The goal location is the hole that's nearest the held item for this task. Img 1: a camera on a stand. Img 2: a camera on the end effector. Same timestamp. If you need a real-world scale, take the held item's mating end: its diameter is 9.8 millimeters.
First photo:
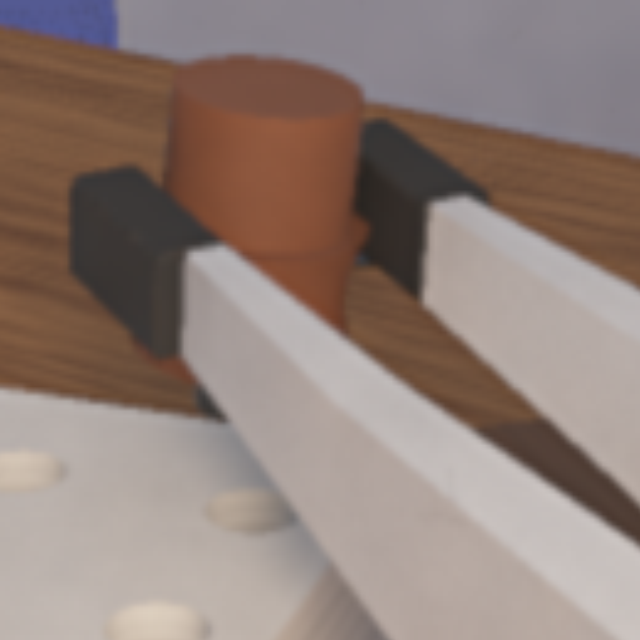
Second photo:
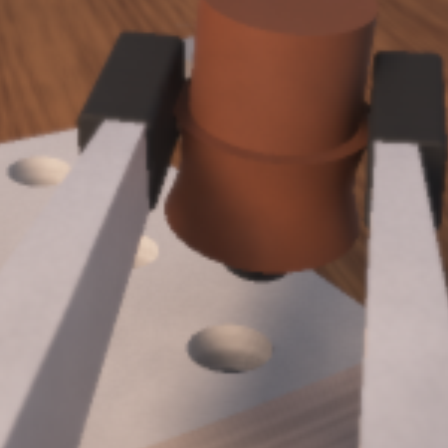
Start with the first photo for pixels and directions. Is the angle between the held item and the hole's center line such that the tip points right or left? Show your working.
Tip at (235, 406)
30 mm back along its center line: (260, 165)
If it were straight, that would be at (229, 162)
The difference has a component of 30.2 px right
At about 8.88 px/mm, that's 30.2 / 8.88 = 3.4 mm
Its top leans asin(3.4 / 30) = 7° that way, so its tip points left
=> Left

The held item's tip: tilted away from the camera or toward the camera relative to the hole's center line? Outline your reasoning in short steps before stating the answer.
Tip at (235, 406)
30 mm back along its center line: (260, 165)
If it were straight, that would be at (229, 162)
The difference has a component of 2.3 px toward the camera
At about 2.9 px/mm, that's 2.3 / 2.9 = 0.8 mm
Its top leans asin(0.8 / 30) = 2° that way, so its tip points away from the camera
=> Away

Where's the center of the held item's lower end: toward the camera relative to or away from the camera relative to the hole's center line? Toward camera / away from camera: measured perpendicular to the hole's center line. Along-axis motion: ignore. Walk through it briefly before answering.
The first photo: tip at (235, 406), hole at (253, 510)
The second photo: tip at (257, 261), hole at (229, 348)
Let g be the gap along the axis, d the offset away from the first photo's camera, and s the offset to the right in the first photo
s ≈ -1.8 mm
In the first photo it looks 11.8 mm out along the axis: 0.9 g + 0.44 d = 11.8
In the second photo it looks 3.7 mm across the axis (right is positive): 0.59 d + 0.81 s = 3.7
Solving: g = 8.8 mm, d = 8.7 mm
=> Away
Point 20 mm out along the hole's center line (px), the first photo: (250, 347)
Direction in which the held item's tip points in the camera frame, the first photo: [-0.06, 0.96, 0.28]
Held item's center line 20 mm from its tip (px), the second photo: (271, 135)
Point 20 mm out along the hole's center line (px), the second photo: (229, 219)
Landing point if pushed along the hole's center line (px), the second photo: (256, 314)
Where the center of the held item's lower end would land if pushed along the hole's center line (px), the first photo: (236, 476)

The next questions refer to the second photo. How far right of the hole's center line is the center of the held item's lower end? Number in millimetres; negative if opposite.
3.6

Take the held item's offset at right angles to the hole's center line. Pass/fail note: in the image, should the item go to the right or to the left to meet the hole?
To the left
